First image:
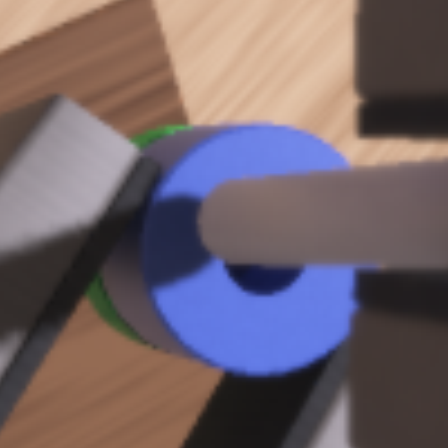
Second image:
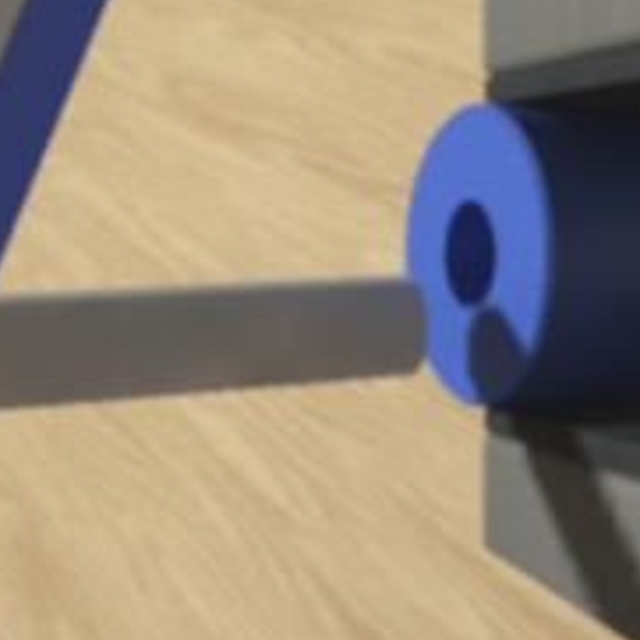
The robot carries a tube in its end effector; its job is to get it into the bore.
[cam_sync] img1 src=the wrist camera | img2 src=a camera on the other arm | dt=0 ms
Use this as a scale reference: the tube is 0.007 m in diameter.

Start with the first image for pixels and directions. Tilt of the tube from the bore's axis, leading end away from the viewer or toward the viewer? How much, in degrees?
Away, 0.8 degrees
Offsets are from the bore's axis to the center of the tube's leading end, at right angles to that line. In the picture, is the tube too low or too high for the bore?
It's too high in the picture.
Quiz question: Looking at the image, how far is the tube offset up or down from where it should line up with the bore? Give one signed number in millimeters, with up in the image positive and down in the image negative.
+2.0 mm
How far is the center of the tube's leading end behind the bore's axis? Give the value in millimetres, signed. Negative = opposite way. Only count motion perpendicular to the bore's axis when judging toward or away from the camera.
-4.3
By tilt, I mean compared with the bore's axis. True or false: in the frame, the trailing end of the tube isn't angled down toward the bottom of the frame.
True
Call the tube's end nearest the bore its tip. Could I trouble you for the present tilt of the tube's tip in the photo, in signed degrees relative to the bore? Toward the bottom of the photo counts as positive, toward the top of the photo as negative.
+2.8°
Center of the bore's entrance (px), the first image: (265, 250)
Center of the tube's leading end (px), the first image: (239, 221)
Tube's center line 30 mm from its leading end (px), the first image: (383, 215)
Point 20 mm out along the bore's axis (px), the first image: (356, 263)
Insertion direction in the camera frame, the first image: [-0.45, -0.02, 0.89]
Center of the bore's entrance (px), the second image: (469, 254)
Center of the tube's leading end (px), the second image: (406, 324)
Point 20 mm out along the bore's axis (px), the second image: (189, 256)
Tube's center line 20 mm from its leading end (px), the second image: (108, 344)
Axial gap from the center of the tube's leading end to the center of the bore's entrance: 4.9 mm
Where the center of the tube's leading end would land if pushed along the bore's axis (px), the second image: (469, 322)
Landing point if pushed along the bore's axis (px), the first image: (220, 219)
